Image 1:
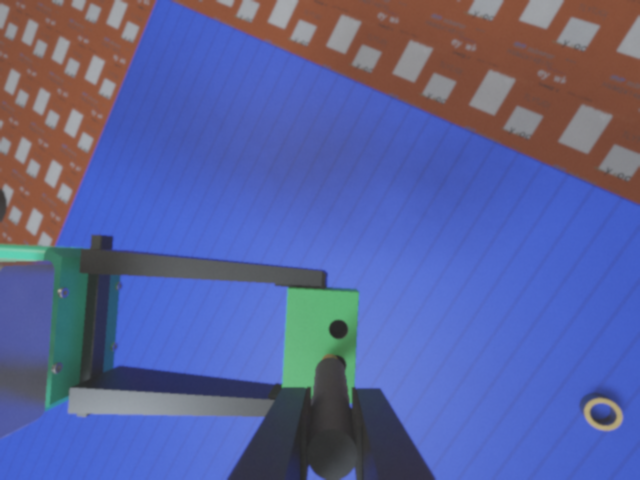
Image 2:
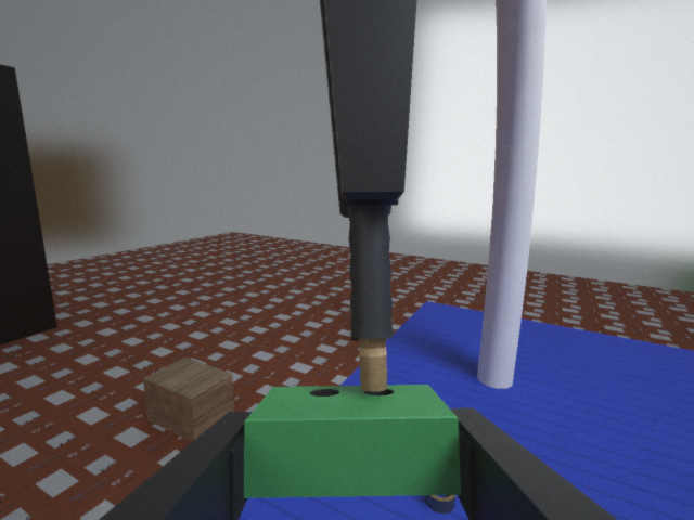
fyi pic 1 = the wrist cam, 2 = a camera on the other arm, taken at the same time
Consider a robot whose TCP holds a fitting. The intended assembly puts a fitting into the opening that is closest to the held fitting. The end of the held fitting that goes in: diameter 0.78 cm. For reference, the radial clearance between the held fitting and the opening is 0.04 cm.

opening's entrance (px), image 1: x=336, y=365
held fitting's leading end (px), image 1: x=329, y=362
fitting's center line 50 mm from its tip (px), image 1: x=331, y=409
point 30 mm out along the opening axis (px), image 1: x=338, y=390
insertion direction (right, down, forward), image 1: [0.03, 0.04, 1.00]
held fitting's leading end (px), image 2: x=373, y=388
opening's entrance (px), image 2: x=378, y=391
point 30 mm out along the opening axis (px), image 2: x=376, y=289
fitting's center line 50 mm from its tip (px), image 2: x=368, y=217
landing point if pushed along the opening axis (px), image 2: x=374, y=394
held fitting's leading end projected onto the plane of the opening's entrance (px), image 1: x=329, y=361
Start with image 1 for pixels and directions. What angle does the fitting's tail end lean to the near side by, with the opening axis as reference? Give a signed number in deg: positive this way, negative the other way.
0
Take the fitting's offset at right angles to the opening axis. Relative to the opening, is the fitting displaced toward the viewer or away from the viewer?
Toward the viewer
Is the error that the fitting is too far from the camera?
No
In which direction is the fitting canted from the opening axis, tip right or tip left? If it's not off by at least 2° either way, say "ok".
ok
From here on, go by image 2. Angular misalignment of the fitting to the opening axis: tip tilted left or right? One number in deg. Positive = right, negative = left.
0
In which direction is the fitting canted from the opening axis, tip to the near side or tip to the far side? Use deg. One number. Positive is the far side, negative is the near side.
0
